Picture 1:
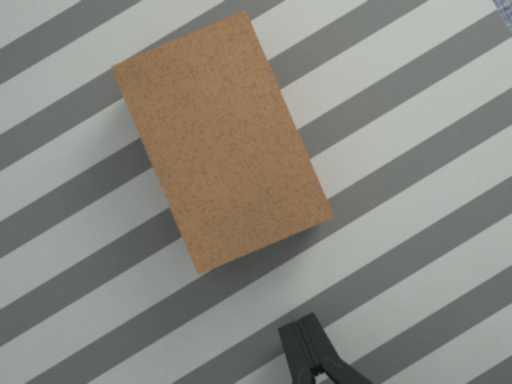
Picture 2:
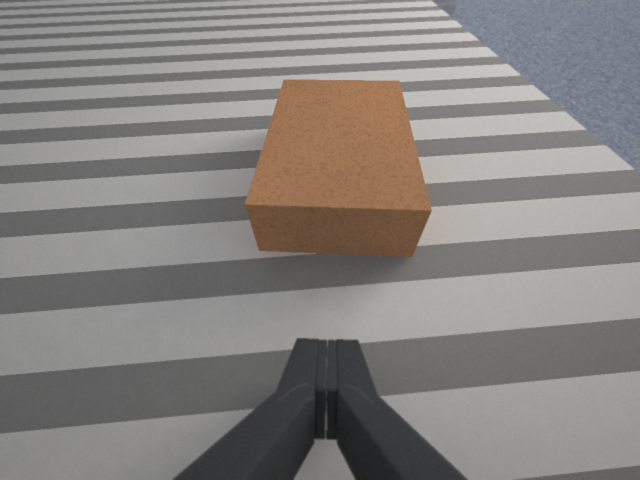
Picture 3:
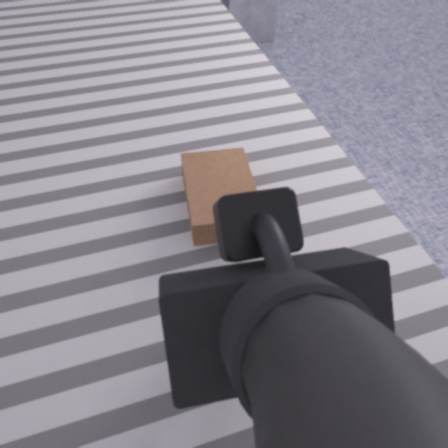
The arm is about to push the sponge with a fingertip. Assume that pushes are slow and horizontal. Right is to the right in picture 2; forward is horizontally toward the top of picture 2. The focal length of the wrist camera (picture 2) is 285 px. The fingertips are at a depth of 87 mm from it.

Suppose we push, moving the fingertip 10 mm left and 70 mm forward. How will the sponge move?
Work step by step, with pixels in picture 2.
The push goes from (327, 359) to (303, 199).
In picture 2, it goes mostly up.
The center of mass is at (338, 154). Projected to the push's height, it's at (337, 166).
The push's line passes left of the center of mass.
Pushing up, left of the center of mass, turns it clockwise.
Answer: It slides, and turns clockwise by about 5° (seen from above).

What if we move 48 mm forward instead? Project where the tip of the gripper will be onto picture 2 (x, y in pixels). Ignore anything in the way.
(325, 236)
